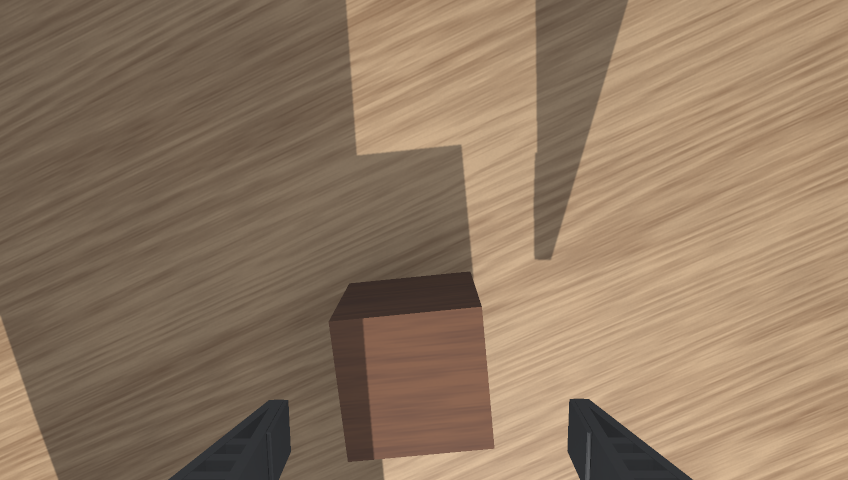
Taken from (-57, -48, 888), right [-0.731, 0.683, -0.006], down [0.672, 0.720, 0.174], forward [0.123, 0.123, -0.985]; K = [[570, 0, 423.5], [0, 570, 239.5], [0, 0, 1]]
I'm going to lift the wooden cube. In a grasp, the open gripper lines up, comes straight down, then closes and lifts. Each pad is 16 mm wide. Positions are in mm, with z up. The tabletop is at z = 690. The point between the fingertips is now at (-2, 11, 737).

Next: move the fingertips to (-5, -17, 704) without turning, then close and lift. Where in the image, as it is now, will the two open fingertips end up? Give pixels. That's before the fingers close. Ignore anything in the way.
(261, 315) and (497, 314)

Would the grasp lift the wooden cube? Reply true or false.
true

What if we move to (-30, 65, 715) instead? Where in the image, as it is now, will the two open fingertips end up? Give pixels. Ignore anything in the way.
(483, 451) and (724, 450)

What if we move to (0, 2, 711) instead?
(285, 373) and (526, 372)

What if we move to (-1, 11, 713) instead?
(305, 390) and (547, 390)

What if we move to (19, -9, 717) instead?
(213, 395) and (460, 394)
